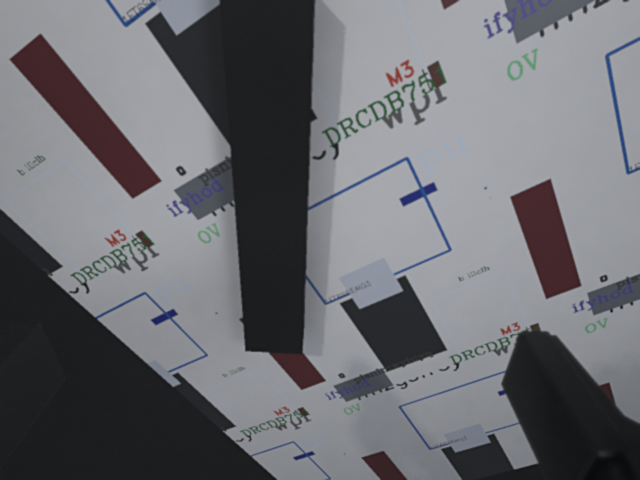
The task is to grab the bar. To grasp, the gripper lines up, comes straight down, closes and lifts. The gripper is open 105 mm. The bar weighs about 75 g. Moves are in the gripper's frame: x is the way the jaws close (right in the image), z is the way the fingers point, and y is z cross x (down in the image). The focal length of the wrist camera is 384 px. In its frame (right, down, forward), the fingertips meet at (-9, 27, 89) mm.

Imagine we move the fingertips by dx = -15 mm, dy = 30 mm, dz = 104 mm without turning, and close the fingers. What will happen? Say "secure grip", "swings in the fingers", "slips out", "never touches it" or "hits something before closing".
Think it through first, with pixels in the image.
Open fingertips: (172, 239) and (380, 241)
Their height above the table: 3 mm
Way in: clear.
The fingers overlap it by 12 mm from their tips.
Width at the pads: 32 mm
Once gripped, the pads press on it head-on.
Weight: about 75 g
Center of mass: (273, 209), 20 mm horizontally from the middle of where it's gripped
The pads can hold that.
Answer: secure grip

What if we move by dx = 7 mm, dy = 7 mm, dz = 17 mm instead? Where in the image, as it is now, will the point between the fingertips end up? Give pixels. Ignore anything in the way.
(314, 325)

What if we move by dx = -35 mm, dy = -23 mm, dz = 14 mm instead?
(133, 236)

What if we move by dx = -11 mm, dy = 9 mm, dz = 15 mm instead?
(248, 335)
